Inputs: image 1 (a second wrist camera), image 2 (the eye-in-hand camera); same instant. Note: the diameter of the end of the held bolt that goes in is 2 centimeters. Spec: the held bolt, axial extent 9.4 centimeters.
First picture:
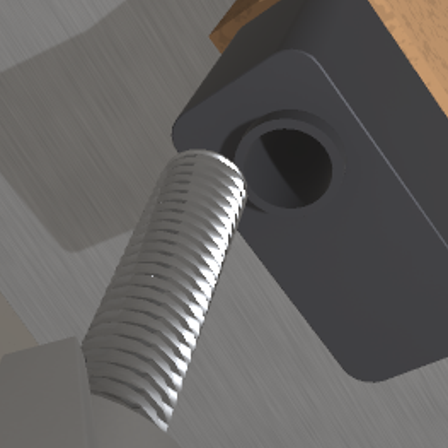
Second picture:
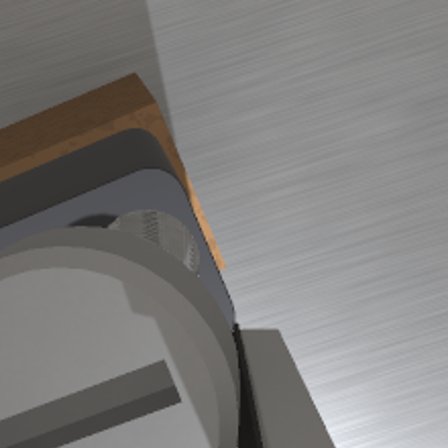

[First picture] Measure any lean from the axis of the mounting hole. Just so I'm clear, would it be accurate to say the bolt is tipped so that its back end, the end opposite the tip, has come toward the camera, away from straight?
No
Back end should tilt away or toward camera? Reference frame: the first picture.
toward
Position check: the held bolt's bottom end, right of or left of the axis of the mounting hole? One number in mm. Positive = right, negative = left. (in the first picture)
-15.4
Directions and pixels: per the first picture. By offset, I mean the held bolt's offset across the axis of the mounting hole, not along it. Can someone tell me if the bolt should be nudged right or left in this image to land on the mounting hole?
It should be nudged right.
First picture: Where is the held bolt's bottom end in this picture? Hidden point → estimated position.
(204, 184)
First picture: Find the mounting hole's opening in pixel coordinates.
(287, 169)
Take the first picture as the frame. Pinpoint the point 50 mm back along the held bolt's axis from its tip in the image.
(139, 345)
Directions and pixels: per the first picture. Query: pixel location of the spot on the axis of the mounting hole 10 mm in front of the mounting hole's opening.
(279, 188)
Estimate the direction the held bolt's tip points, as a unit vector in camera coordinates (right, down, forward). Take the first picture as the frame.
[0.33, -0.63, 0.70]
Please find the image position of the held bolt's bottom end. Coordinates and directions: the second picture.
(148, 259)
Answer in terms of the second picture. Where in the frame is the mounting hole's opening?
(109, 307)
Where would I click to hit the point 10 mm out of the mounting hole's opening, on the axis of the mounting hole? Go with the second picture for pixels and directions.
(111, 321)
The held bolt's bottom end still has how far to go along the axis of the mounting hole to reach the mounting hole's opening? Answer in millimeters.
17.7 mm
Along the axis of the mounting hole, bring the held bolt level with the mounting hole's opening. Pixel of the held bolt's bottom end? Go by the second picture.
(143, 239)
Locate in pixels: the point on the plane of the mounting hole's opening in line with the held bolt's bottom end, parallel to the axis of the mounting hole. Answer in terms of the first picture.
(223, 150)
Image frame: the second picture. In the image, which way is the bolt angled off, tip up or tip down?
Tip down
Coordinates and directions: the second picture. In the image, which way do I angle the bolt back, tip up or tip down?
Tip up
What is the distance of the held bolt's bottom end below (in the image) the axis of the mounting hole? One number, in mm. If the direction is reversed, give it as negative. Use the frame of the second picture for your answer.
-14.0
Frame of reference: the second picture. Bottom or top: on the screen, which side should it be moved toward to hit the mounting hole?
bottom
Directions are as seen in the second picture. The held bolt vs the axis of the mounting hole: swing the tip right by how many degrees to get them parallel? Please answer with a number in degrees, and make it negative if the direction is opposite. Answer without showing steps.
-9
